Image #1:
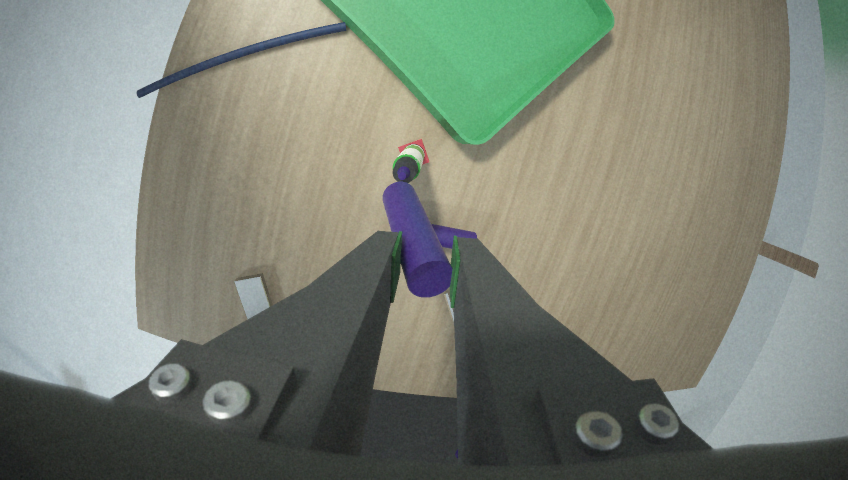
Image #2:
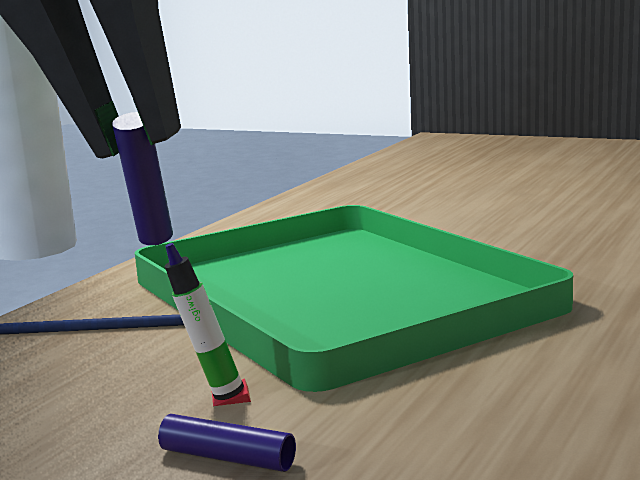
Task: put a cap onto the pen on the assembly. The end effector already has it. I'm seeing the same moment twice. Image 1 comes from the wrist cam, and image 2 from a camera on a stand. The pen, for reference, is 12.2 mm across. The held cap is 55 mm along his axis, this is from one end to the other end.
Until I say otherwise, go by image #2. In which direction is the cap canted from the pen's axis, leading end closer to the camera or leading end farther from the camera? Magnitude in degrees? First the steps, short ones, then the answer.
If it were straight, the cap would be seen about 76° from end-on
It's seen about 57° from end-on
Its tail end leans 76 - 57 = 19° closer to the camera, so its leading end points farther from the camera
Answer: Farther, 19 deg

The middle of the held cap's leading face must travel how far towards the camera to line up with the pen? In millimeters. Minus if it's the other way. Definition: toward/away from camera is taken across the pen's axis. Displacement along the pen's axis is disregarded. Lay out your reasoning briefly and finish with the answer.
Image #2: leading end at (155, 236), pen at (169, 244)
Image #1: leading end at (399, 196), pen at (402, 176)
Let g be the gap along the axis, d the offset away from image #2's camera, and s the offset to the right in image #2
s ≈ -3.9 mm
In image #2 it looks 5.6 mm out along the axis: 0.97 g + 0.25 d = 5.6
In image #1 it looks 3.2 mm across the axis (right is positive): -0.81 d + 0.59 s = 3.2
Solving: g = 7.5 mm, d = -6.8 mm
Answer: -6.8

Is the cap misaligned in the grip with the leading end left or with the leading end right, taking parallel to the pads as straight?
Left

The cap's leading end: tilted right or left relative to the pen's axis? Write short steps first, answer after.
Leading end at (155, 236)
50 mm back along its center line: (133, 132)
If it were straight, that would be at (111, 127)
The difference has a component of 18.7 px right
At about 2.49 px/mm, that's 18.7 / 2.49 = 7.5 mm
Its tail end leans asin(7.5 / 50) = 9° that way, so its leading end points left
Answer: Left
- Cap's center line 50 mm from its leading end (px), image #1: (426, 269)
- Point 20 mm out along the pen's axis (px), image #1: (396, 185)
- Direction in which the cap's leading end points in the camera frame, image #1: [-0.24, -0.57, 0.79]
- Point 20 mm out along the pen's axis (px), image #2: (152, 203)
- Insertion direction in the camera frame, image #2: [0.32, 0.90, 0.30]
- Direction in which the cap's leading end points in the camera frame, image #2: [0.08, 0.82, 0.56]
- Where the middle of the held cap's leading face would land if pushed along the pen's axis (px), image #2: (162, 251)
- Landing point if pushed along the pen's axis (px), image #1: (400, 192)
